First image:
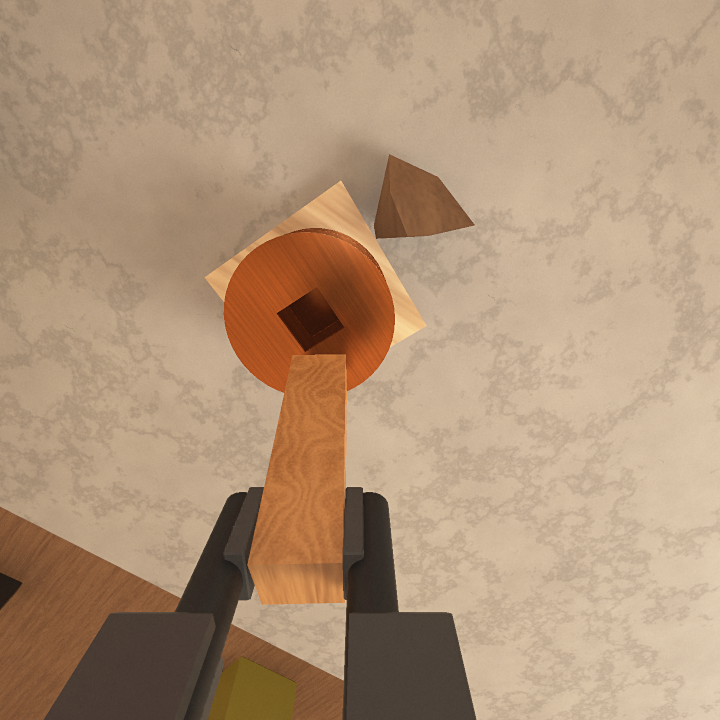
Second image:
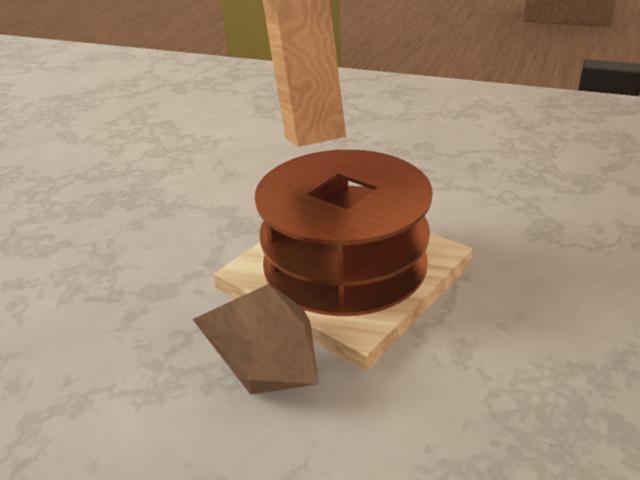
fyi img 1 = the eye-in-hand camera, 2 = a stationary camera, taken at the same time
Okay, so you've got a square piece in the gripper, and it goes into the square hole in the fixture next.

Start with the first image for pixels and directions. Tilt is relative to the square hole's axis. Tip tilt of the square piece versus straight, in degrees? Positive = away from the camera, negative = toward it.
-13°

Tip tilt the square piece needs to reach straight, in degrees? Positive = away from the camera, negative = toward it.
+13°

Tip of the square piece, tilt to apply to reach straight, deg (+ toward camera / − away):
-13°

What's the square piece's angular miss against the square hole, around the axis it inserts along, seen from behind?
32 degrees clockwise

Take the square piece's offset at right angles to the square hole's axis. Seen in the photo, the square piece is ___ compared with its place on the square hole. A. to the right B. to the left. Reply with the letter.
A

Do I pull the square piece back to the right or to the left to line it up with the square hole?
left

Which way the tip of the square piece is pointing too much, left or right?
It points too much to the left.

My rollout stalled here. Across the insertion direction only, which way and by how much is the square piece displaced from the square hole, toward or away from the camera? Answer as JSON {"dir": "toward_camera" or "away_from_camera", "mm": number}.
{"dir": "away_from_camera", "mm": 19.1}

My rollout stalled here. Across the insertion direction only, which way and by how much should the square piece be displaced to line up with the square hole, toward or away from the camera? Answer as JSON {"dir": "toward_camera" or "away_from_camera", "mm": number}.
{"dir": "toward_camera", "mm": 19.1}
